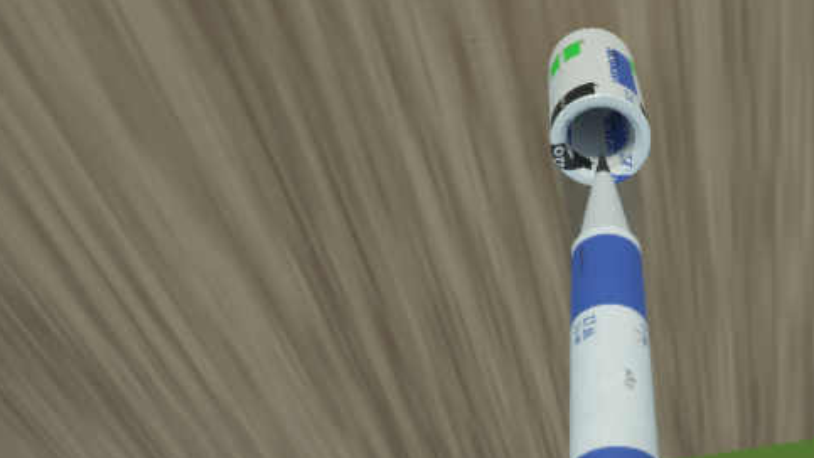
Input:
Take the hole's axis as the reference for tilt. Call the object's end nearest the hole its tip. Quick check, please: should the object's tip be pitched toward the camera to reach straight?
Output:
No

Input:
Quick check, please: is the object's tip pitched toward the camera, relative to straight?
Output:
Yes

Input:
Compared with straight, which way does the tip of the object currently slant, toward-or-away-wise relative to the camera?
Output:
Toward the camera

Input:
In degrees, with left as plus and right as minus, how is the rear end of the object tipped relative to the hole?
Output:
+3°

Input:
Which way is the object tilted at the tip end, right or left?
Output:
Right

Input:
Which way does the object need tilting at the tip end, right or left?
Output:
Left
